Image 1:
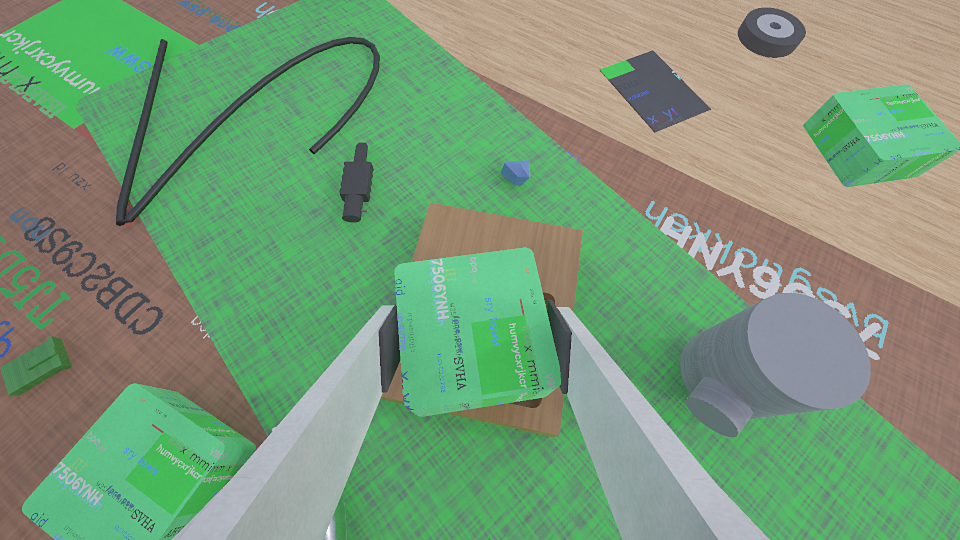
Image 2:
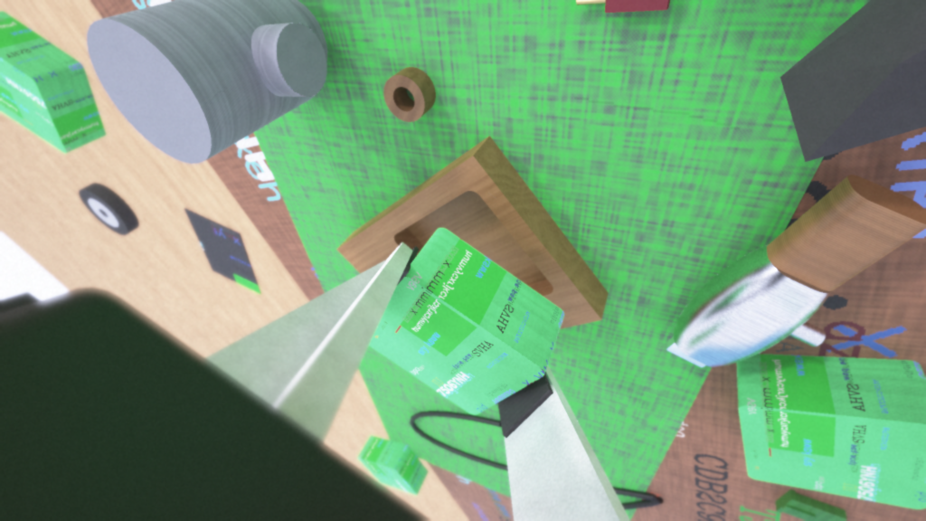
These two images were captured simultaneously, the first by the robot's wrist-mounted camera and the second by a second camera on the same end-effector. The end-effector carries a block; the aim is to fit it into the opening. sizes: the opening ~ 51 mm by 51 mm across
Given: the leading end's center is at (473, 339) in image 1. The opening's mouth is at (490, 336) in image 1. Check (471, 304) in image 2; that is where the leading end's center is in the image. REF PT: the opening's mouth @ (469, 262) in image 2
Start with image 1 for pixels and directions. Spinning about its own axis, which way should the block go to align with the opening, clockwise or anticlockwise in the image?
It should go clockwise.

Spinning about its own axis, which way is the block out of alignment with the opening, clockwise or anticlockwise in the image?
It's out anticlockwise.
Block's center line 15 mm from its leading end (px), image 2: (454, 336)
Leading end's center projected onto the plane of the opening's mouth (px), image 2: (492, 267)
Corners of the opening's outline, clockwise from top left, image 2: (390, 237), (472, 187), (557, 291), (466, 318)
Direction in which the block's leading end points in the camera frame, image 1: [-0.01, 0.42, 0.91]

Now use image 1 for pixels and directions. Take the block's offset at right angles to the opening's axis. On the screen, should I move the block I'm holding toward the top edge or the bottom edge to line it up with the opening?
top

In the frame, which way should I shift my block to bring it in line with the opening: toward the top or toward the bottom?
top
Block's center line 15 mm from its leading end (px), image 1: (473, 328)

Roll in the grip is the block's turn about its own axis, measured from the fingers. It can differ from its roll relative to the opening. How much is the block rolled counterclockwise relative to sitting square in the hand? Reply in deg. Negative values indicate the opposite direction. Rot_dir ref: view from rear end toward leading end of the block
9
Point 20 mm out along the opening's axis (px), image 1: (492, 323)
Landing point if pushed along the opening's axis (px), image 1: (473, 352)

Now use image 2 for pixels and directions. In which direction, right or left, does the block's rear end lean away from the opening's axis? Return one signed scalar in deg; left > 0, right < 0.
0
